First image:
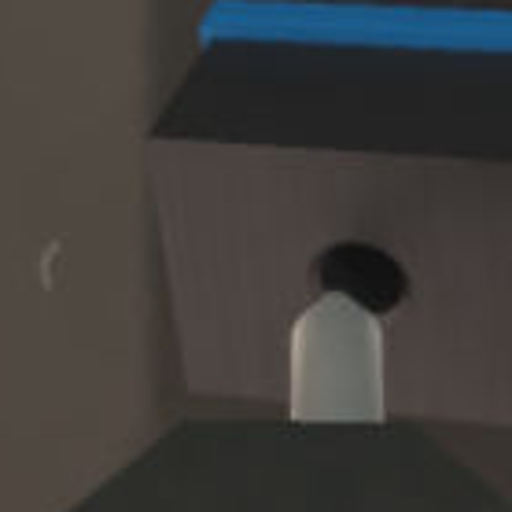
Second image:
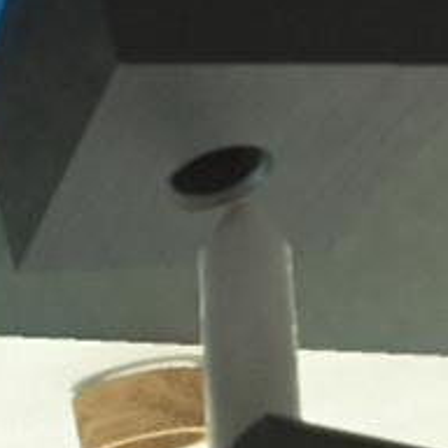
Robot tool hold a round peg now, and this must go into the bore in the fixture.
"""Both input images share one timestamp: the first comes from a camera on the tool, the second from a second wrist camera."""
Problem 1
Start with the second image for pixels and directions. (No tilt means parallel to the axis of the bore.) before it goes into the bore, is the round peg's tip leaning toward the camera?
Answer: no
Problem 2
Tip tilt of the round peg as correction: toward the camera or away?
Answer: As correction, the tip should be tilted 11.0° toward the camera.
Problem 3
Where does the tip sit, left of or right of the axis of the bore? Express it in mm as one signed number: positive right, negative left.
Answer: 0.9
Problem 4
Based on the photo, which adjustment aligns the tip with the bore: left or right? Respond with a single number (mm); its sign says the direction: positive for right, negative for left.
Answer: -0.9
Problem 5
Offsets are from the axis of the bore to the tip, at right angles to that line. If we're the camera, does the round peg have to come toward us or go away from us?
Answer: toward us
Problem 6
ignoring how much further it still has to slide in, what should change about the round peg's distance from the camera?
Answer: make it closer
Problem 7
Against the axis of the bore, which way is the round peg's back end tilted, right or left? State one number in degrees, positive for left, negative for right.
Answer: 11.0
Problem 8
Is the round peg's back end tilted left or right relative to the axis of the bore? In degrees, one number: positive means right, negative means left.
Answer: -11.0
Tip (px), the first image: (336, 302)
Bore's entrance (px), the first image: (359, 285)
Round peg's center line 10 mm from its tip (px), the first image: (337, 393)
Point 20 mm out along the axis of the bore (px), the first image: (286, 463)
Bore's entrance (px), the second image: (218, 179)
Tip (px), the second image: (241, 211)
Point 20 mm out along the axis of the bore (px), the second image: (295, 434)
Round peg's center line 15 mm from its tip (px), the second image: (252, 394)
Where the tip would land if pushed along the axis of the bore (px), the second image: (232, 180)
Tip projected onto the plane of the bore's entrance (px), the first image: (344, 282)
